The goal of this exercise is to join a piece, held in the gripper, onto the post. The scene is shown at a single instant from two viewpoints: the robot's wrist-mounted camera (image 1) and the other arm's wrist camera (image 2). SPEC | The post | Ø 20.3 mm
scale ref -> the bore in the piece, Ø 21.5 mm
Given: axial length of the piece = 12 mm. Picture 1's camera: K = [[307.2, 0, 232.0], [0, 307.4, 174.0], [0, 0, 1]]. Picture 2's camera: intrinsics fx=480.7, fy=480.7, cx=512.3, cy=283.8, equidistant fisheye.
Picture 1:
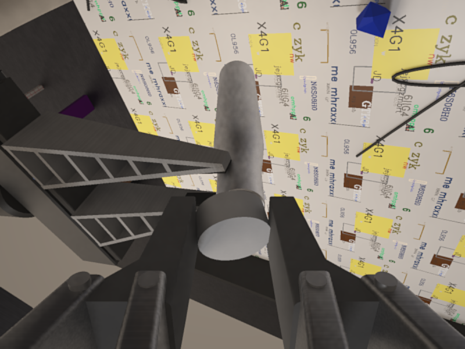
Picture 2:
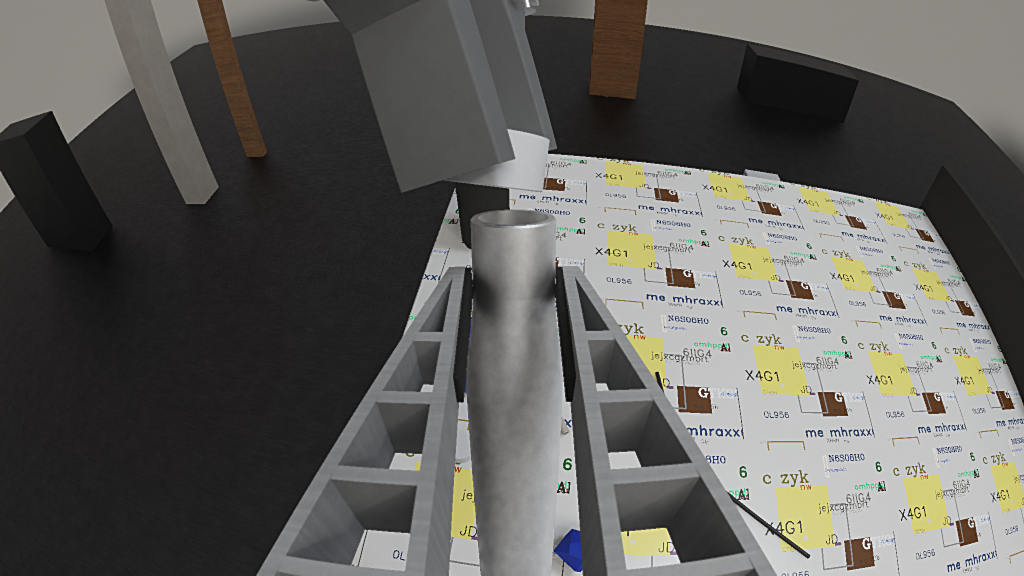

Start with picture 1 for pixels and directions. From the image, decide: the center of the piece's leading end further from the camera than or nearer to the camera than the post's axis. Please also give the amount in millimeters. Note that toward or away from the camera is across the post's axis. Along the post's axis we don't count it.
Nearer, 5 mm

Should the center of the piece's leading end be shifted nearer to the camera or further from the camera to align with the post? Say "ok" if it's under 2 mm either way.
Further

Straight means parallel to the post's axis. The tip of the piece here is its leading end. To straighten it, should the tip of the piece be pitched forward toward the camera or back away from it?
The tip should be pitched back away from the camera.

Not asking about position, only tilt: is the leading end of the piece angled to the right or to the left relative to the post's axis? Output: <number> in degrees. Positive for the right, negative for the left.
-10

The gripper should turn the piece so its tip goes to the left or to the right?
So the tip goes to the right.
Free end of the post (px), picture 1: [240, 207]
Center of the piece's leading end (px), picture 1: [229, 213]
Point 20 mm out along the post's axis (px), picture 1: [241, 248]
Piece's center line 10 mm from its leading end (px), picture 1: [234, 235]
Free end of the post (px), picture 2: [513, 217]
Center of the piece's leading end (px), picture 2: [485, 184]
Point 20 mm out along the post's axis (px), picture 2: [512, 132]
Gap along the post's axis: 8 mm
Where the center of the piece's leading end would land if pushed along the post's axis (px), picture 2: [486, 219]
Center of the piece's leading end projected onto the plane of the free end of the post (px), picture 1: [229, 198]
